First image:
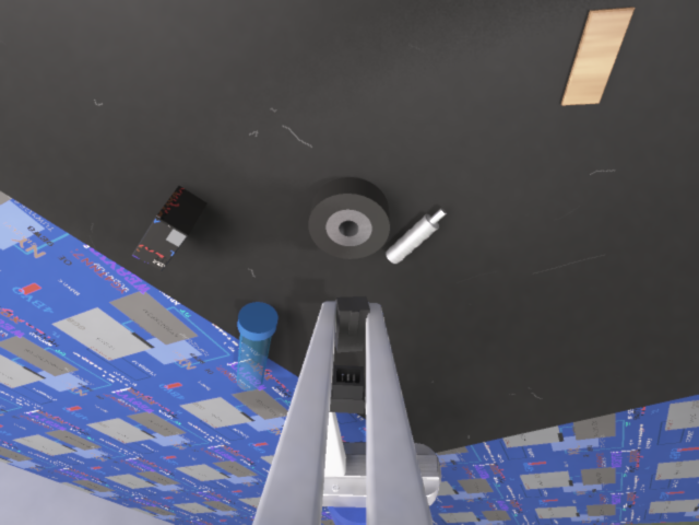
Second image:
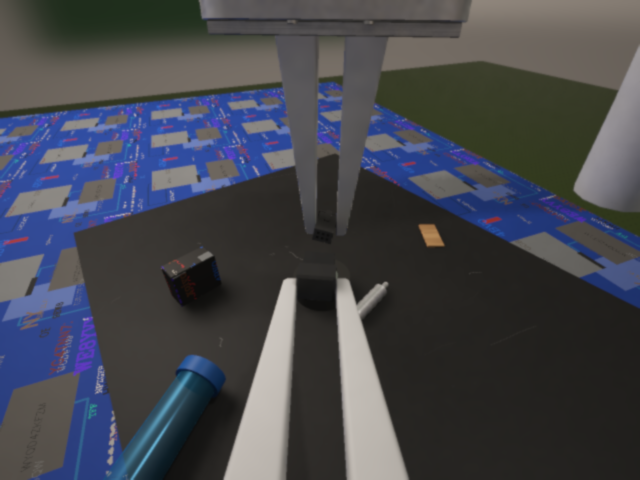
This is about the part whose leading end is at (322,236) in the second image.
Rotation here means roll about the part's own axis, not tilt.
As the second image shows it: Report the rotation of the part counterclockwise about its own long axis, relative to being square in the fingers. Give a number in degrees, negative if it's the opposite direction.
-11

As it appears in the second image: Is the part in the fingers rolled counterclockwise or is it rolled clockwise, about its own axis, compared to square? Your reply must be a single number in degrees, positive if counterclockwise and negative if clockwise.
-11

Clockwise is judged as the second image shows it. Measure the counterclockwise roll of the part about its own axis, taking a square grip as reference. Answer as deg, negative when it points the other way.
-11
